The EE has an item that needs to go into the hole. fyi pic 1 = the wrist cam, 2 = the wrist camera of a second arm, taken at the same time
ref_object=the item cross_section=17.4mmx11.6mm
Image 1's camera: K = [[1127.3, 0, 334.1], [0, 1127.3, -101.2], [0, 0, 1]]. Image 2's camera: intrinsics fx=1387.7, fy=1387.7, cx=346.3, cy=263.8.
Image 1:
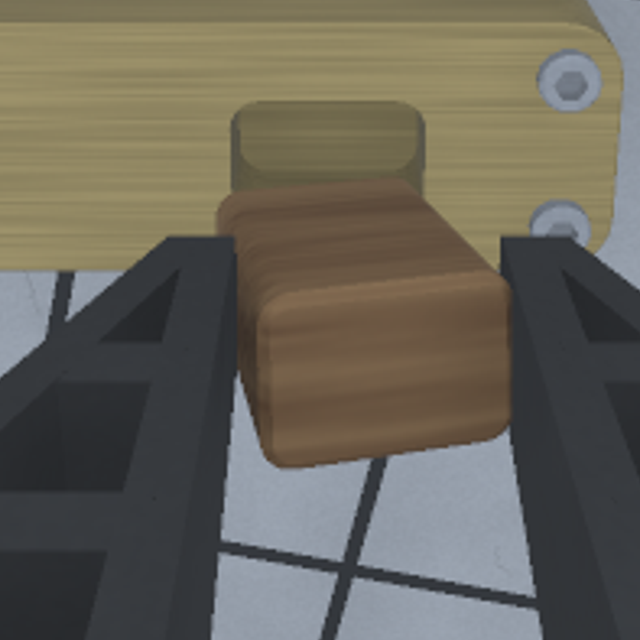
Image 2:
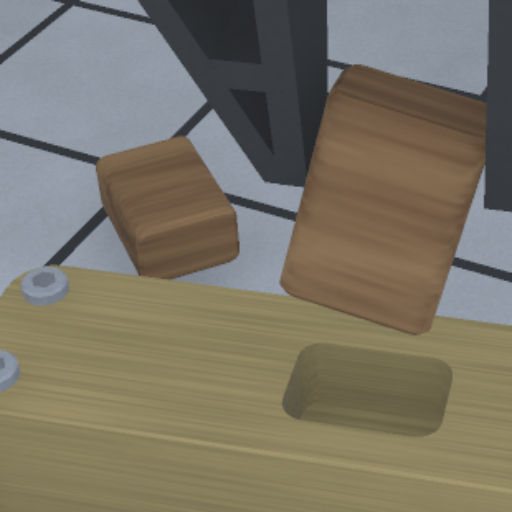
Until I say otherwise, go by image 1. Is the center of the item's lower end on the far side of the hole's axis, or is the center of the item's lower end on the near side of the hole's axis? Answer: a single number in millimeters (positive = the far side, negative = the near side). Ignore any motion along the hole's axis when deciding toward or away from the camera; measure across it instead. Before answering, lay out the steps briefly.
Image 1: leading end at (317, 248), hole at (327, 163)
Image 2: leading end at (359, 294), hole at (368, 388)
Let g be the gap along the axis, d the offset away from image 1's camera, and s the offset to the right in image 1
s ≈ -0.8 mm
In image 1 it looks 7.1 mm out along the axis: 0.49 g + 0.87 d + 0.01 s = 7.1
In image 2 it looks 10.5 mm out along the axis: 0.71 g - 0.69 d - 0.17 s = 10.5
Solving: g = 14.6 mm, d = 0.0 mm
Final answer: 0.0
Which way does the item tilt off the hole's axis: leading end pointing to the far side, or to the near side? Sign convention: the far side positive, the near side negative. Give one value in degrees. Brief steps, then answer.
Leading end at (317, 248)
20 mm back along its center line: (376, 346)
If it were straight, that would be at (312, 415)
The difference has a component of 58.7 px to the near side
At about 12.27 px/mm, that's 58.7 / 12.27 = 4.8 mm
Its tail end leans asin(4.8 / 20) = 14° that way, so its leading end points to the far side
Final answer: 14
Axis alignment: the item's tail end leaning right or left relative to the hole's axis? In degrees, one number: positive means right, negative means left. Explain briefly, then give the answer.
Leading end at (317, 248)
20 mm back along its center line: (376, 346)
If it were straight, that would be at (312, 415)
The difference has a component of 61.7 px right
At about 14.56 px/mm, that's 61.7 / 14.56 = 4.2 mm
Its tail end leans asin(4.2 / 20) = 12° that way, so its leading end points left
Final answer: 12
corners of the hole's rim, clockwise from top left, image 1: (228, 101), (426, 101), (423, 222), (232, 222)
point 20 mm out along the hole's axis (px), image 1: (326, 286)
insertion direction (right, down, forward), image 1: [0.00, -0.28, 0.96]
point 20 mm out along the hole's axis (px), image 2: (366, 258)
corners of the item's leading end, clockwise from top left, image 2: (302, 253), (433, 295), (420, 338), (281, 293)
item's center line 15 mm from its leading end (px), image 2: (394, 177)
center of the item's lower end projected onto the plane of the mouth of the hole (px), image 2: (361, 387)
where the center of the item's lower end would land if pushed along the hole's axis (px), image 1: (319, 162)
